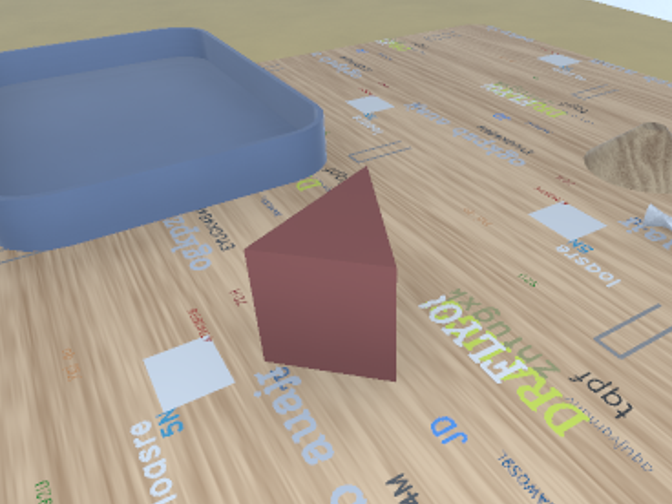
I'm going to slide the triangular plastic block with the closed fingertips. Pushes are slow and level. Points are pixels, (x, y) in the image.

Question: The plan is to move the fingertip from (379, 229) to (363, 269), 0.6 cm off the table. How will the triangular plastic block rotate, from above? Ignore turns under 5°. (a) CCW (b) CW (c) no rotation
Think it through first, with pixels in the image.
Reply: In the image, it goes mostly down.
The center of mass is at (341, 280). Projected to the push's height, it's at (343, 318).
The push's line passes through the center of mass.
Pushing down, through the center of mass, slides it with almost no turn.
Answer: c
